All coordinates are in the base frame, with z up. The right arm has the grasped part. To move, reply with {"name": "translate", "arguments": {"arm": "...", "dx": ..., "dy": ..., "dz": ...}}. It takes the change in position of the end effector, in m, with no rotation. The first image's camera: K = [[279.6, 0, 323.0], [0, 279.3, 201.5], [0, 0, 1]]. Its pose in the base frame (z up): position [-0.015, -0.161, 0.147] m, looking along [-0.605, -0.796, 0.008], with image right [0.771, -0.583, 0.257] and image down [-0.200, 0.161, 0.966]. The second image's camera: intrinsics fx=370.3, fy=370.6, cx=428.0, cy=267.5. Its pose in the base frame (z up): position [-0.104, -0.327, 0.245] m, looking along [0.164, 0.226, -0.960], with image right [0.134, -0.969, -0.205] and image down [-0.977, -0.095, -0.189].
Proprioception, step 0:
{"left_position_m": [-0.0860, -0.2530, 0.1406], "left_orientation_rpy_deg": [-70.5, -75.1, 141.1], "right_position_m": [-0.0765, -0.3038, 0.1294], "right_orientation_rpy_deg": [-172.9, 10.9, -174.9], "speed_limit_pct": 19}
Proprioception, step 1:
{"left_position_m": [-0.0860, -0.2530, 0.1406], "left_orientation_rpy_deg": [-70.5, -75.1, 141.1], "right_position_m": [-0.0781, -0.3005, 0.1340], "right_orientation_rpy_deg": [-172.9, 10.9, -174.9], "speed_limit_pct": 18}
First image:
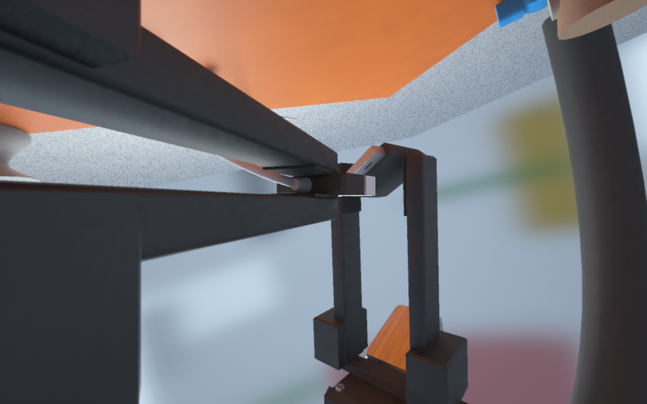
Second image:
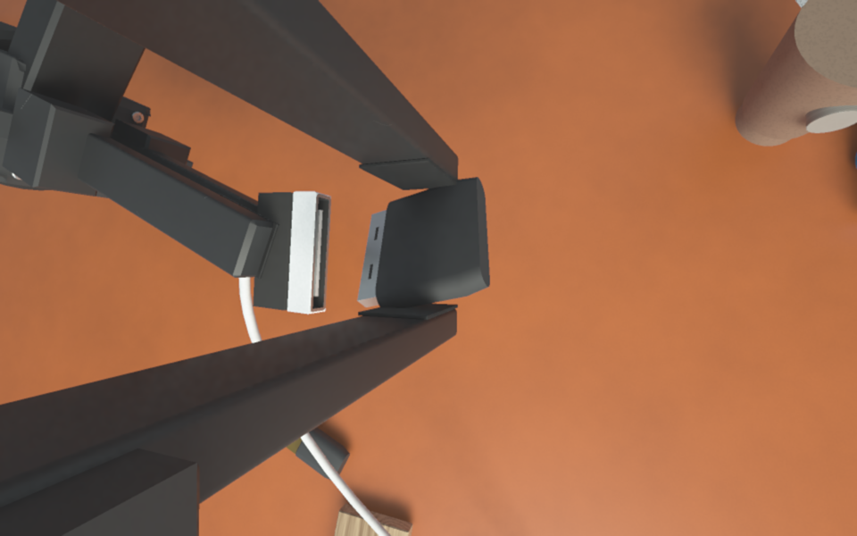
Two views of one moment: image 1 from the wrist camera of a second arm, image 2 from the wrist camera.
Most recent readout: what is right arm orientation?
[-172.9, 10.9, -174.9]
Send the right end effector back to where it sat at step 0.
{"name": "translate", "arguments": {"arm": "right", "dx": 0.0016, "dy": -0.0033, "dz": -0.0046}}
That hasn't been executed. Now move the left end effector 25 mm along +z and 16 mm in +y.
{"name": "translate", "arguments": {"arm": "left", "dx": 0.0000, "dy": 0.0160, "dz": 0.0250}}
